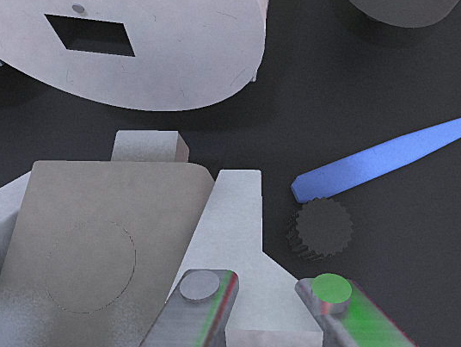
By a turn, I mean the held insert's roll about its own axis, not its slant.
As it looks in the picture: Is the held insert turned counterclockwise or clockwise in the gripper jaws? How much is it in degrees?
0 deg
